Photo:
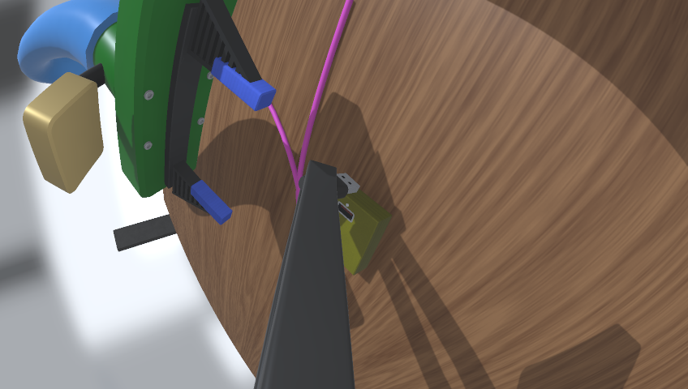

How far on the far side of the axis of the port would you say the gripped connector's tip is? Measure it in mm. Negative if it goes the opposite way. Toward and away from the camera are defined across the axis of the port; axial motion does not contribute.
-15
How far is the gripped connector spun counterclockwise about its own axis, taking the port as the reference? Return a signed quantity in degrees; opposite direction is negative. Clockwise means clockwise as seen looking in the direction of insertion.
-5
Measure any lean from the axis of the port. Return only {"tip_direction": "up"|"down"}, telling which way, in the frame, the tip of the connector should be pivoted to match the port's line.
{"tip_direction": "up"}
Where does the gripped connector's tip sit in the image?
x=351, y=182
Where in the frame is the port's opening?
x=345, y=211
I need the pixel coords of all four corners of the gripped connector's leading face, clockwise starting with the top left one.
x=346, y=172, x=360, y=186, x=356, y=192, x=342, y=179
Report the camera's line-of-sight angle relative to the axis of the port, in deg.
48°
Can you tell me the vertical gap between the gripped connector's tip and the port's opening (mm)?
2 mm
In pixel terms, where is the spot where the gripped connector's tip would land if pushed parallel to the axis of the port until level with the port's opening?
x=354, y=181
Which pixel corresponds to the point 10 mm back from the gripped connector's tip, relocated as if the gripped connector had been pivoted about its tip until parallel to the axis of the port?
x=338, y=186
